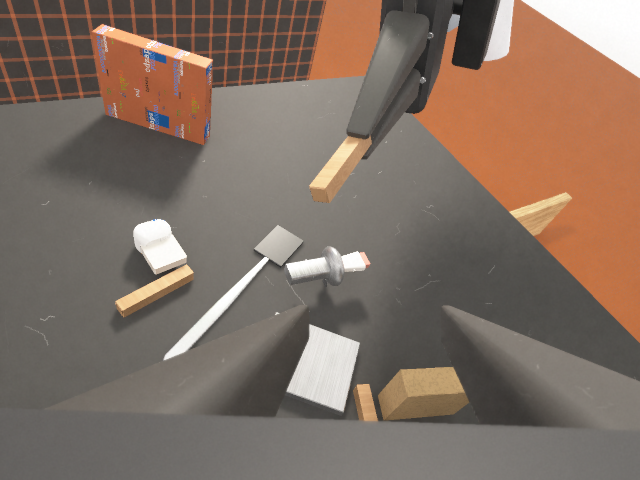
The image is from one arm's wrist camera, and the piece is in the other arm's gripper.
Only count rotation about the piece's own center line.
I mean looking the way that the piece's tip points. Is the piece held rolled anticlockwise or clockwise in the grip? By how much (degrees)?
Clockwise, 15°
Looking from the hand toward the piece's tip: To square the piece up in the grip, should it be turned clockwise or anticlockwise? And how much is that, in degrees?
Anticlockwise, 15°
